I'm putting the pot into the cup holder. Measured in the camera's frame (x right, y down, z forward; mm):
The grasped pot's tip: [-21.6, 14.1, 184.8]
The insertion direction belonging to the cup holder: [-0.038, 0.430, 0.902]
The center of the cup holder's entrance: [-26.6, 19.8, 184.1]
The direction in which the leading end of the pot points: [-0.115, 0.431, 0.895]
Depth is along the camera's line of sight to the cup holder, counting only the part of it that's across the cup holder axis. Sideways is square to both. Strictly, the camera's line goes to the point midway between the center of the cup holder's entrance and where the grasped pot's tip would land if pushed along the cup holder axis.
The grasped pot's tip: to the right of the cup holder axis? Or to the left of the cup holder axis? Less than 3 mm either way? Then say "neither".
right

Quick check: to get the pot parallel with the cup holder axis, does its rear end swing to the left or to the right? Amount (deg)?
left, 4 degrees

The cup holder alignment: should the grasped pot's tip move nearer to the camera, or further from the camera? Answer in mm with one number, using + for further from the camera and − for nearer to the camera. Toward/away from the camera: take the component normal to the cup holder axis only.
-3.9
